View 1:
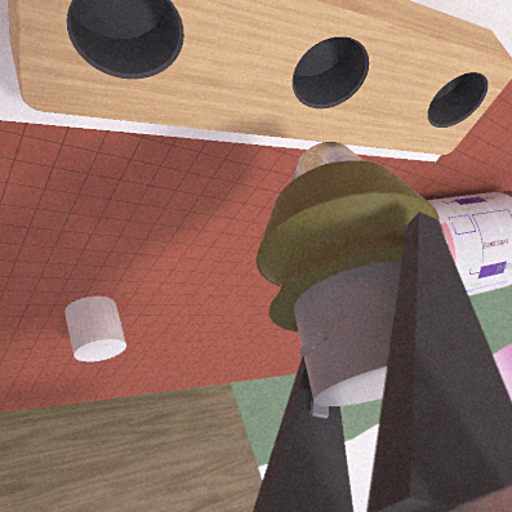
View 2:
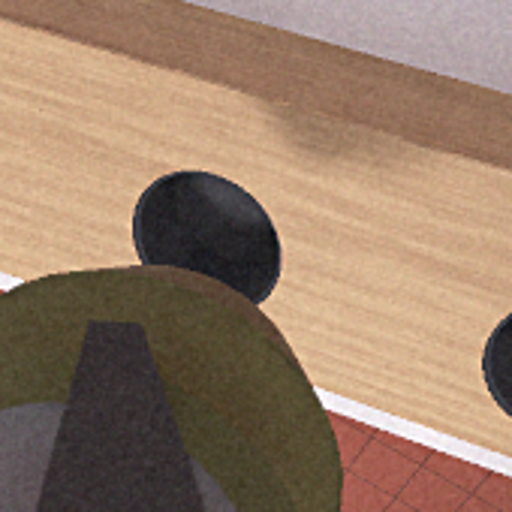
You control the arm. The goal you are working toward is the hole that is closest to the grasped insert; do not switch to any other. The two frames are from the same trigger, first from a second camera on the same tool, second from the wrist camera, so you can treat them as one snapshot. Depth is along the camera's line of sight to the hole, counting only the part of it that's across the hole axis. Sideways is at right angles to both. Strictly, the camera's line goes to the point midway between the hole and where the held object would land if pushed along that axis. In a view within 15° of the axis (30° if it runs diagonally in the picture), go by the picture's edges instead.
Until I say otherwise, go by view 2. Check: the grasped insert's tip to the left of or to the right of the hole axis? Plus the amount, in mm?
7.4 mm right
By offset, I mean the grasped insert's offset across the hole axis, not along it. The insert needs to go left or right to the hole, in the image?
Left
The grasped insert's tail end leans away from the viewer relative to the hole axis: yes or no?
no
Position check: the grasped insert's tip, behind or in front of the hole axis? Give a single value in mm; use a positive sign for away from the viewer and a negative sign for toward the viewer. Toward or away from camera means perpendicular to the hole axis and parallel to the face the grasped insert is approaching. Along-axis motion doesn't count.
-13.0
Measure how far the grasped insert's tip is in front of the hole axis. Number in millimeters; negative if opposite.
13.0
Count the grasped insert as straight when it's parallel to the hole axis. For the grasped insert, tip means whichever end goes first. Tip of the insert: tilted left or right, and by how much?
Left by 4.1°
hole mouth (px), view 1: x=331, y=75
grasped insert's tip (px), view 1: x=325, y=160
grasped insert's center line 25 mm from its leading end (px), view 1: x=343, y=226
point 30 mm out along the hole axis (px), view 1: x=365, y=138
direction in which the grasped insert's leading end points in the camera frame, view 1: [-0.25, -0.91, 0.34]
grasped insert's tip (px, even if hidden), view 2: x=200, y=330
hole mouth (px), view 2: x=205, y=246
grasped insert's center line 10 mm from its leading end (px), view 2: x=181, y=366
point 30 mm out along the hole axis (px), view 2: x=130, y=345
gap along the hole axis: 31.6 mm
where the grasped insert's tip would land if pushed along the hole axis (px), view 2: x=276, y=221
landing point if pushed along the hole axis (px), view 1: x=291, y=92
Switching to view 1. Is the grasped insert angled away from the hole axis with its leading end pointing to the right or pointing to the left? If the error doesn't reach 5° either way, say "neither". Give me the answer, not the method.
right
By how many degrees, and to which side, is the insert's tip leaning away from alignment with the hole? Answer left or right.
8.7 degrees, right
